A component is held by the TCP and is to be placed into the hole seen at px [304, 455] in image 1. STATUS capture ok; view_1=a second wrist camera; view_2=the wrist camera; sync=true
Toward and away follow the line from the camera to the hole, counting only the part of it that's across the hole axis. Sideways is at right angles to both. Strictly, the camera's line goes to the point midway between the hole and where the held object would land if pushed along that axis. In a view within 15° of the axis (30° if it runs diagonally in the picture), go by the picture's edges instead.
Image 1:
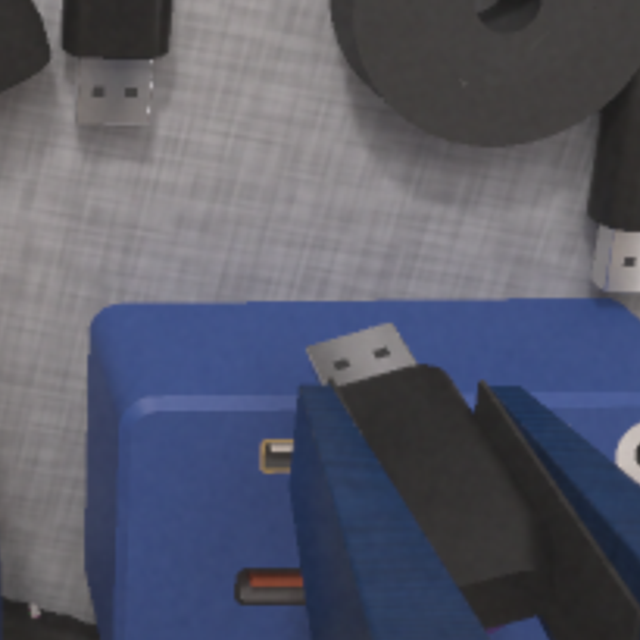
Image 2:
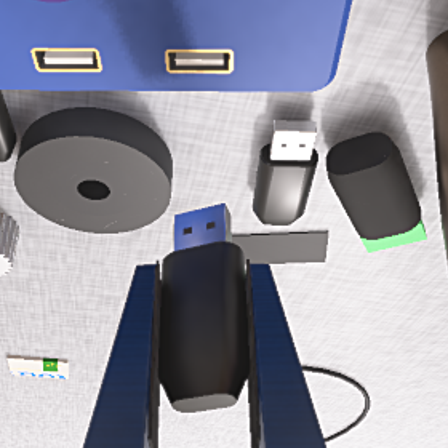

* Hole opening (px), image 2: (199, 61)

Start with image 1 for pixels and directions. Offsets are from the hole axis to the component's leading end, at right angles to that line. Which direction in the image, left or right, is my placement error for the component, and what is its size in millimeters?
Right, 13.8 mm
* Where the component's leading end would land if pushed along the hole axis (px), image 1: (310, 287)

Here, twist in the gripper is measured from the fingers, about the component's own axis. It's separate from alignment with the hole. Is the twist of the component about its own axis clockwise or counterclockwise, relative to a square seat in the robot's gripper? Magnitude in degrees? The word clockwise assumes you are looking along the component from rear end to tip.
Counterclockwise, 20°

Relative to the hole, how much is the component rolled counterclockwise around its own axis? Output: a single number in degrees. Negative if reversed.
20

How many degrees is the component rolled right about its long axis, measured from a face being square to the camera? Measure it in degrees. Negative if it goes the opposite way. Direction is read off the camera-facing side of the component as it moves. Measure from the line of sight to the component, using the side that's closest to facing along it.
10

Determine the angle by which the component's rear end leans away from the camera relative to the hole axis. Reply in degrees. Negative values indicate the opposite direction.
3

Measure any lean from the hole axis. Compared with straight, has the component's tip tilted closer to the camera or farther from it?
Closer to the camera.
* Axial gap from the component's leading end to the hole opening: 17.2 mm
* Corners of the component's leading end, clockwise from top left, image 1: (303, 346), (391, 320), (399, 348), (312, 373)
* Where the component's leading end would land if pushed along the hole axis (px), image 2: (203, 155)
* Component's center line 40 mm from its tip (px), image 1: (473, 568)

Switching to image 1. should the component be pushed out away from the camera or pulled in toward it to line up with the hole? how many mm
pushed out away from the camera, 24.7 mm

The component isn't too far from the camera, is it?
No, it isn't.

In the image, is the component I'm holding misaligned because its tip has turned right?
Yes

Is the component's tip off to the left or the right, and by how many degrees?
The right, 4°
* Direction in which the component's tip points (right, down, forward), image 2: [-0.01, -0.80, 0.60]
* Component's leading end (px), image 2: (202, 214)
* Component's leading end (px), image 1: (351, 347)
